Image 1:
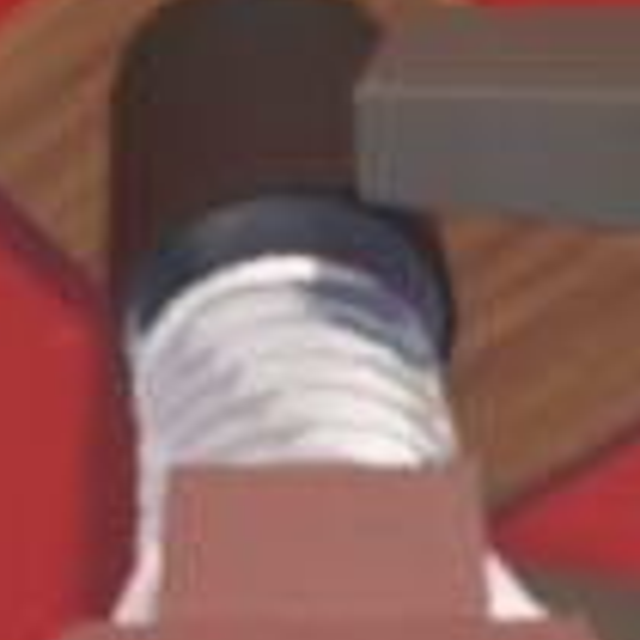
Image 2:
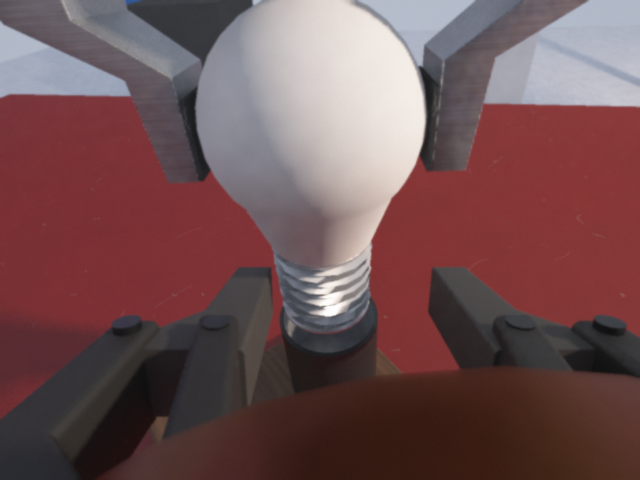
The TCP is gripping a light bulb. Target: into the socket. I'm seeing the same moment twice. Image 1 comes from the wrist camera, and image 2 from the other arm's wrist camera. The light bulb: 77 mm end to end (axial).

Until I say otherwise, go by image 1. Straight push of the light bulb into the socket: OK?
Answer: Yes. It's lined up and straight, so push it straight in.
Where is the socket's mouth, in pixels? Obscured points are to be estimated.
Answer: [285, 332]
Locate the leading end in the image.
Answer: [287, 375]
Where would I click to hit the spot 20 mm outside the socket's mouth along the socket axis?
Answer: [302, 486]
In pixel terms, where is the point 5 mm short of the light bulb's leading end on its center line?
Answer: [291, 413]
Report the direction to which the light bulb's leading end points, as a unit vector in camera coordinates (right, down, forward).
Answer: [-0.09, -0.72, 0.69]
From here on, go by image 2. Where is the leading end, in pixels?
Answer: [326, 301]
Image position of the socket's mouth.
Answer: [328, 314]
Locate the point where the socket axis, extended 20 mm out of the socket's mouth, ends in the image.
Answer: [324, 265]
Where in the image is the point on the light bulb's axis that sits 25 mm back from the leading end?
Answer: [321, 234]
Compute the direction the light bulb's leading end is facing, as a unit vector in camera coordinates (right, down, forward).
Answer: [0.07, 0.78, 0.62]
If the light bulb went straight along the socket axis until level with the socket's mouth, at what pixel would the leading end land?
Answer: [327, 313]
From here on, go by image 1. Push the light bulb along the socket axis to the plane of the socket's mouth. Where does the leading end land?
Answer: [282, 335]
